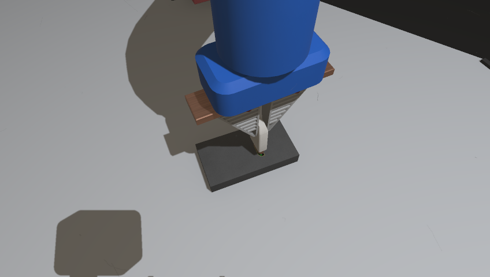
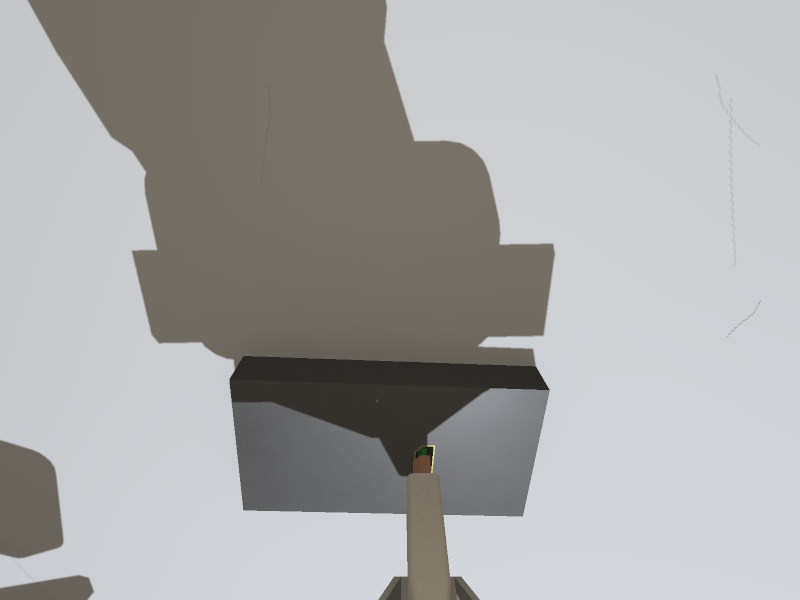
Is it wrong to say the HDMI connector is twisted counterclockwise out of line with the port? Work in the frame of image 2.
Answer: No

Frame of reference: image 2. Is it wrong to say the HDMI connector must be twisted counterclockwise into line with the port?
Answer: Yes

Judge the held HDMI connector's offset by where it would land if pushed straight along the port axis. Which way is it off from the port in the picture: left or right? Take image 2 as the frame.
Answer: Left

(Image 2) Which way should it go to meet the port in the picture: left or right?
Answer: Right
